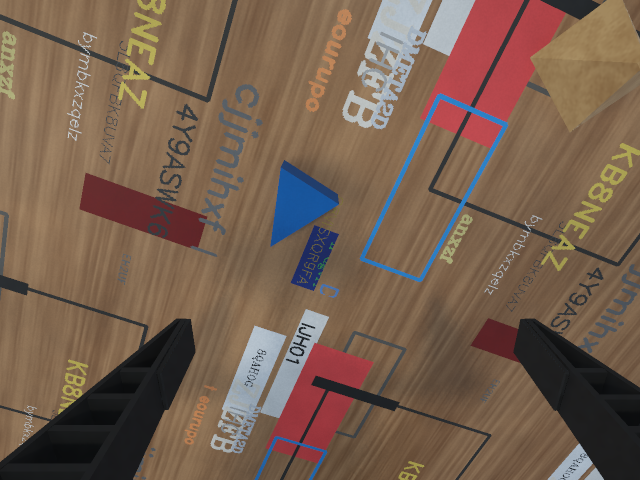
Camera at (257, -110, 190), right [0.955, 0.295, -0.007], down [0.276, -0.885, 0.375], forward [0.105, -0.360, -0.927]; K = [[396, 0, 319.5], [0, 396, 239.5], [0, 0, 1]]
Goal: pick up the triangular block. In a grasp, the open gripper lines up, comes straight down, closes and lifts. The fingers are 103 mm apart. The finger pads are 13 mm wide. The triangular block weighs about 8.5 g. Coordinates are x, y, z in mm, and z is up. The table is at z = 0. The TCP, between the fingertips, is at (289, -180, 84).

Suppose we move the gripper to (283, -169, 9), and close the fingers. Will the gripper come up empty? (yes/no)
no
